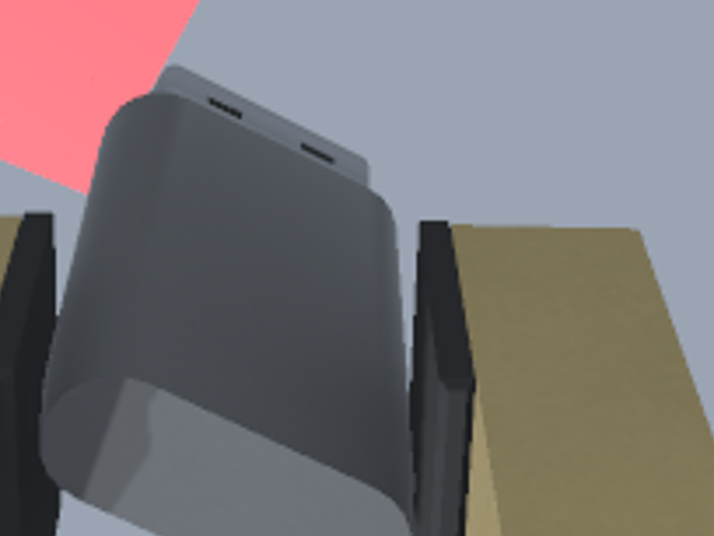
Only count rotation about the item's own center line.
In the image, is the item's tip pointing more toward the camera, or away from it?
away

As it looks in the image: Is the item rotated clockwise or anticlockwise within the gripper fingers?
clockwise
